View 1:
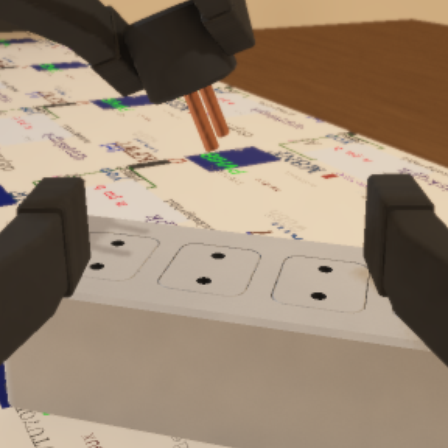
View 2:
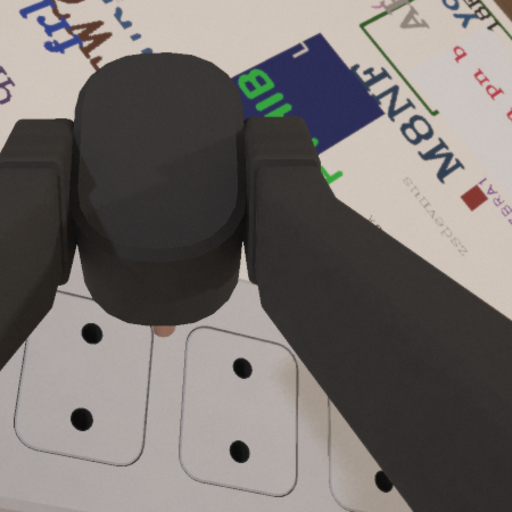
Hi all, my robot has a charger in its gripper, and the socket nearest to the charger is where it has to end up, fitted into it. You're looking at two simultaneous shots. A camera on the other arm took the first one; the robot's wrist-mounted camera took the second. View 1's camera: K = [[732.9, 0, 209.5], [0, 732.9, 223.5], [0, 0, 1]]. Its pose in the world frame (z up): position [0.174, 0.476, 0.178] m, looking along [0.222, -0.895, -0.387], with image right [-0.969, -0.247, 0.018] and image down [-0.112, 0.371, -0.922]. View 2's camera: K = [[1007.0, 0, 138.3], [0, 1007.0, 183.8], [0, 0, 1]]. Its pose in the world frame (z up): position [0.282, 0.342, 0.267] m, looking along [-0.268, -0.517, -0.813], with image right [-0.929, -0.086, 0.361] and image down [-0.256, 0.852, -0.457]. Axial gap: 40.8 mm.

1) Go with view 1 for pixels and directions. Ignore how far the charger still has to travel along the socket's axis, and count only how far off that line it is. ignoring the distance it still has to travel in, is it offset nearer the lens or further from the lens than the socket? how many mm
further from the lens, 5.3 mm

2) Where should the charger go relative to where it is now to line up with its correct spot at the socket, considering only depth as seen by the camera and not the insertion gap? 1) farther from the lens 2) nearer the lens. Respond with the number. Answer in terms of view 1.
2

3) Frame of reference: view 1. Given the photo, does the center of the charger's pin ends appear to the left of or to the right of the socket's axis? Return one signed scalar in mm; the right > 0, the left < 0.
1.5

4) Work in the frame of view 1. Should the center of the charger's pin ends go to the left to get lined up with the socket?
yes

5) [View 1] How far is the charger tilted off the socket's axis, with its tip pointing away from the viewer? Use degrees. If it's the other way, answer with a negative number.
-7

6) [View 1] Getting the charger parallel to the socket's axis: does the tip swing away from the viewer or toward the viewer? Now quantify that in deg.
away, 7°

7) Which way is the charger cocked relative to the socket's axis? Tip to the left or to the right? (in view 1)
right

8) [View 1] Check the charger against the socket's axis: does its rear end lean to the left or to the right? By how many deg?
left, 23°

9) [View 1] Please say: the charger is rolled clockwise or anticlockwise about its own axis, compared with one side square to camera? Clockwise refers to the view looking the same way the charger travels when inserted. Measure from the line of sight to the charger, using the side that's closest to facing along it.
clockwise

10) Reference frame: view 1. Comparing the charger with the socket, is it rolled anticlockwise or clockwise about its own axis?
anticlockwise
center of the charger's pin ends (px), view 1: (218, 142)
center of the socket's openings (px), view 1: (211, 267)
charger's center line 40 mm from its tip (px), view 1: (169, 18)
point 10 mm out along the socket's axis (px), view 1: (211, 239)
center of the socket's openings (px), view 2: (87, 375)
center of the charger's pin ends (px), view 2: (163, 278)
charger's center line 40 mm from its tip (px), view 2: (158, 154)
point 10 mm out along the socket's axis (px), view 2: (102, 360)
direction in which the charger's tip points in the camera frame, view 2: [0.04, 0.54, 0.84]
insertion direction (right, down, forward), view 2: [-0.36, 0.46, 0.81]
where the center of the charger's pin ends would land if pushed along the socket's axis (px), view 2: (91, 351)
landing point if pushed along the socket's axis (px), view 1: (216, 260)
